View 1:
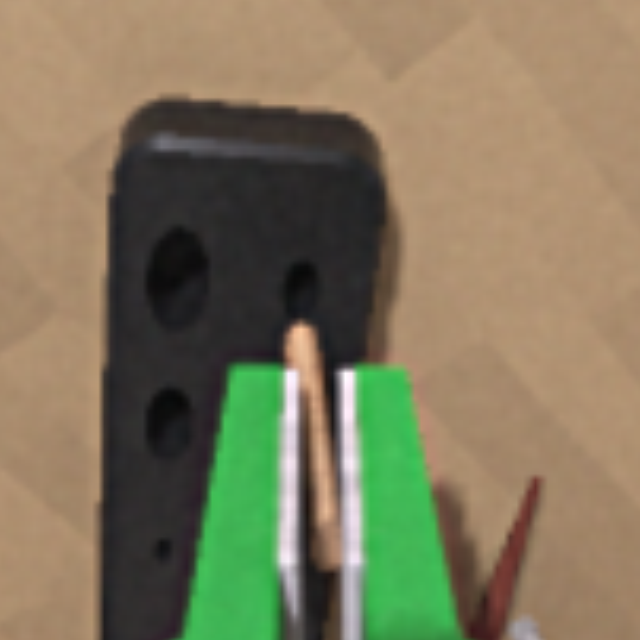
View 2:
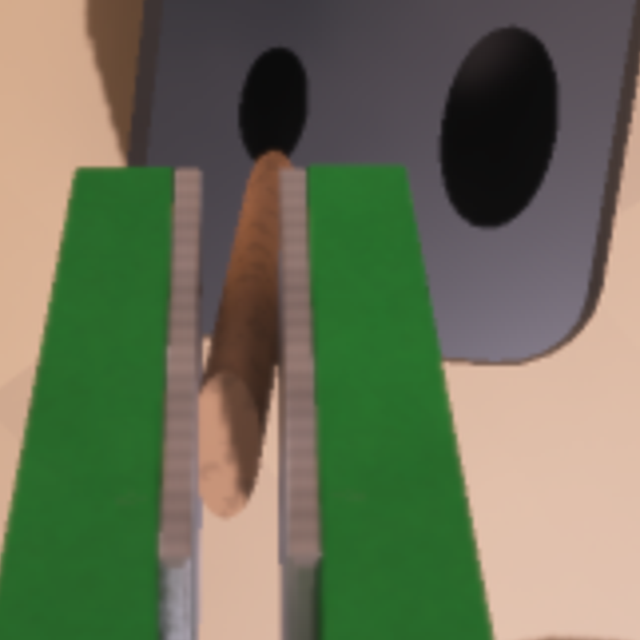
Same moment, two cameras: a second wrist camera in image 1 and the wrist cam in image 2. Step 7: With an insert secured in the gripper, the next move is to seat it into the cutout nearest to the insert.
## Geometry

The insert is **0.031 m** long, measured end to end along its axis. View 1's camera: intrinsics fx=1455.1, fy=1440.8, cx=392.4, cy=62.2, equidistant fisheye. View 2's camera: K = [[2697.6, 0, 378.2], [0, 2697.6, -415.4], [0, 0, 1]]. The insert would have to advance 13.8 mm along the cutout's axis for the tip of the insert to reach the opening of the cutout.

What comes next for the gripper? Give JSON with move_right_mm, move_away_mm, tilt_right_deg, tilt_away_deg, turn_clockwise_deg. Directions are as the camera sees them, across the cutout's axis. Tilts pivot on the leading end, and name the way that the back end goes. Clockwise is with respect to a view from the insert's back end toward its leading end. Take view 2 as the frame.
{"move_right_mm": -0.1, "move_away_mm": -0.1, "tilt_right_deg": 4, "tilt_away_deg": 8, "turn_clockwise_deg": 6}
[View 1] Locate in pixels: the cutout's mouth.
x=301, y=290
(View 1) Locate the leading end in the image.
x=301, y=350
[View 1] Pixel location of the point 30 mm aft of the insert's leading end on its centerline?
x=327, y=538
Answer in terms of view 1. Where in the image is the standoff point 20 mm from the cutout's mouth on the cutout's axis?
x=303, y=380
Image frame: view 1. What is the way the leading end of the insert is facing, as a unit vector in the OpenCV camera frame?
[-0.14, -0.51, 0.85]
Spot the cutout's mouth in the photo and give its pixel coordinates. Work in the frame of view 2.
x=273, y=107
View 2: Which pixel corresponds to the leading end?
x=273, y=212
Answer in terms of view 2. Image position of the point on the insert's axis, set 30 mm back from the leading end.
x=227, y=435
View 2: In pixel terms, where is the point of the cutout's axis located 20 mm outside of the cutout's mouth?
x=269, y=263
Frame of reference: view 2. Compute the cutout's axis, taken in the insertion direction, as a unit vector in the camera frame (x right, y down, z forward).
[-0.03, -0.30, 0.95]
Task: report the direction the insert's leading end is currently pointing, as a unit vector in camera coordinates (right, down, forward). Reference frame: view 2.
[0.04, -0.17, 0.99]
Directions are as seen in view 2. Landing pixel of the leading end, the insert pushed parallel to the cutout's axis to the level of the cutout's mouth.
x=275, y=107
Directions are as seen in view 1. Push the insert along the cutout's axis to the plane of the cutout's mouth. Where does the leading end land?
x=300, y=289
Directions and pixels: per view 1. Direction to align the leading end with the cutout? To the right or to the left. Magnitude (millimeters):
Right, 0.1 mm
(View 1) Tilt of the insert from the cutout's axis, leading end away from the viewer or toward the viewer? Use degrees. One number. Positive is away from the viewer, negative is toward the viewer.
-8
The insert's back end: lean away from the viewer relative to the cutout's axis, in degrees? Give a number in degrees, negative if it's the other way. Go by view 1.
+8
